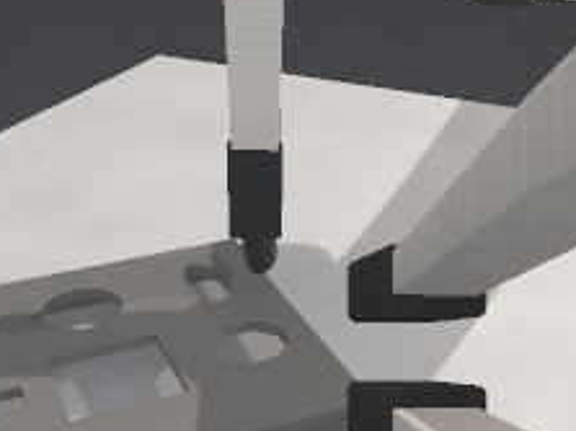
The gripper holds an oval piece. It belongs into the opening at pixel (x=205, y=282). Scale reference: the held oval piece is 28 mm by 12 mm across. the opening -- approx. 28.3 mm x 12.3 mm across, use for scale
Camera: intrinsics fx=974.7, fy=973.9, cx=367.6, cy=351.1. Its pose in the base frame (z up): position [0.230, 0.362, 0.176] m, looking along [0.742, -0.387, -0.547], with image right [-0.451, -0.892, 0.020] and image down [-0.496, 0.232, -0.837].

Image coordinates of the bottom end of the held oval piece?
(260, 251)

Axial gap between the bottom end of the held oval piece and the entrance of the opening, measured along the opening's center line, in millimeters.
7.6 mm

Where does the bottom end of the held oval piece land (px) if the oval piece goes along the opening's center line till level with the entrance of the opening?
(261, 270)

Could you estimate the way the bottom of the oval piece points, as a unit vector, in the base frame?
[0.06, -0.10, -0.99]

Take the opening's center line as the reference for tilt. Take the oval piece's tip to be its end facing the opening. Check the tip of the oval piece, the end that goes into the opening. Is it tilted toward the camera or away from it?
Away from it

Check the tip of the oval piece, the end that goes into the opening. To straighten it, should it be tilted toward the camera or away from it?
Toward the camera

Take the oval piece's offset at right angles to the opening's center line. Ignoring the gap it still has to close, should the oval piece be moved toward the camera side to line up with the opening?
Yes

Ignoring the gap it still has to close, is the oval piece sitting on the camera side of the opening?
No

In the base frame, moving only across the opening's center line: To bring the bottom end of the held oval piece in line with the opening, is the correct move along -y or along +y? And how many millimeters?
+y, 20.4 mm

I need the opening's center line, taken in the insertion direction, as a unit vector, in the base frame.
[0.00, 0.00, -1.00]

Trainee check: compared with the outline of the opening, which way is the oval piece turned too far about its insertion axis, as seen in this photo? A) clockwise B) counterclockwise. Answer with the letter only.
A

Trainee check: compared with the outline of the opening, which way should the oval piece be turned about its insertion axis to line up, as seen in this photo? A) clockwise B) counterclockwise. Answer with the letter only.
B

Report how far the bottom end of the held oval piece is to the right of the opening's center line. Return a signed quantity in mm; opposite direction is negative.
19.3

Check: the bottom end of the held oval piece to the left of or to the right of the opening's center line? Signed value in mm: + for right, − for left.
19.3

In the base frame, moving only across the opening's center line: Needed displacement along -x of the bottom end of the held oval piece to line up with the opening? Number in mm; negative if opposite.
-0.1

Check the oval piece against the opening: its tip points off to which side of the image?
Right

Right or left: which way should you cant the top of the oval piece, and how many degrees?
Right, 4 degrees
